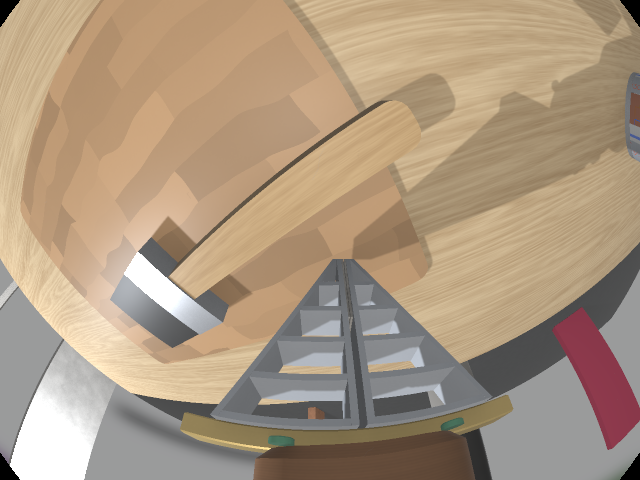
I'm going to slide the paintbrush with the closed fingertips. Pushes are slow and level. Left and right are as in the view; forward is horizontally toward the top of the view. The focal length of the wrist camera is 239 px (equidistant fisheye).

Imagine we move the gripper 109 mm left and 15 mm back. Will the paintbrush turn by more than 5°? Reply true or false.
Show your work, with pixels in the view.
The push goes from (342, 269) to (149, 284).
In the view, it goes mostly left.
The center of mass is at (187, 279).
The push's line passes through the center of mass.
Pushing left, through the center of mass, slides it with almost no turn.
Answer: false
